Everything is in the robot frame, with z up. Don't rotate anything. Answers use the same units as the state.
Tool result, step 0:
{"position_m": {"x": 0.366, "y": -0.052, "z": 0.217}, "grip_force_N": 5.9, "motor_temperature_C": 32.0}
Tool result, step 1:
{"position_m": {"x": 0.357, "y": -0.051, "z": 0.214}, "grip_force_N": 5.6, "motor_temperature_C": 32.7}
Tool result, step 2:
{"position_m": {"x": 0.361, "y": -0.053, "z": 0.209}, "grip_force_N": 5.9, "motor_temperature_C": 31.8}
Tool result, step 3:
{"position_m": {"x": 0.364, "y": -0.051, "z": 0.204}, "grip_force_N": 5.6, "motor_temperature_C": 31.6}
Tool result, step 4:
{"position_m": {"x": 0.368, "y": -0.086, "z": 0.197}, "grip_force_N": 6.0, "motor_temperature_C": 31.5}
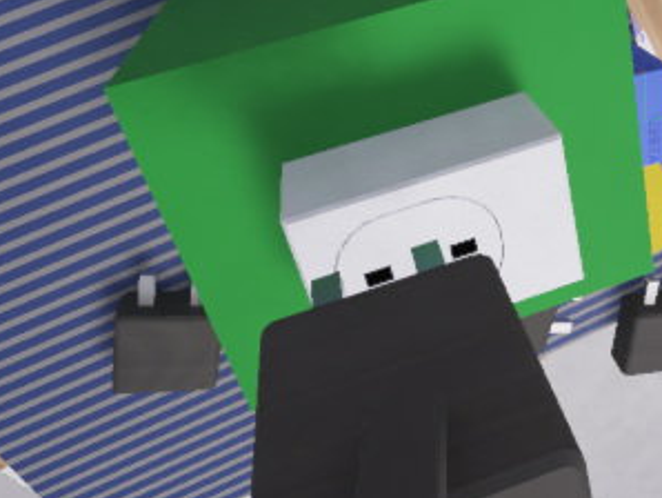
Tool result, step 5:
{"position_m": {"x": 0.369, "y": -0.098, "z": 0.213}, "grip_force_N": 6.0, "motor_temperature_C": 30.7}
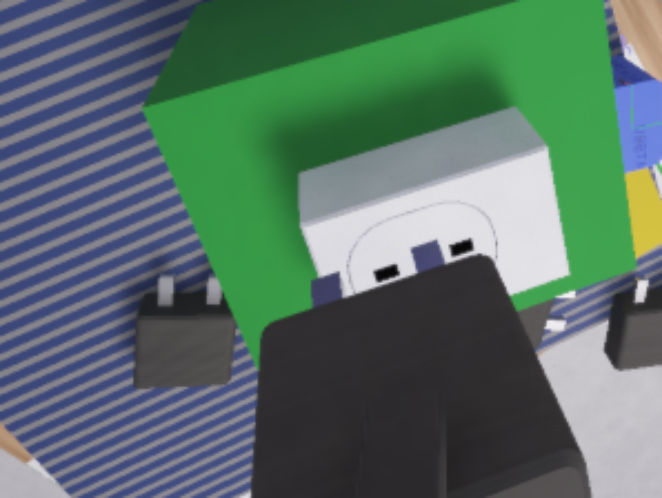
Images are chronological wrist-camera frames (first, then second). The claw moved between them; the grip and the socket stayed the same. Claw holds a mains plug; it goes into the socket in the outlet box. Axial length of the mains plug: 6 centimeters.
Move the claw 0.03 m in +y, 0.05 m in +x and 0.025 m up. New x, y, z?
{"x": 0.419, "y": -0.068, "z": 0.238}

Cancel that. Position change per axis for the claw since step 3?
{"x": 0.005, "y": -0.047, "z": 0.009}
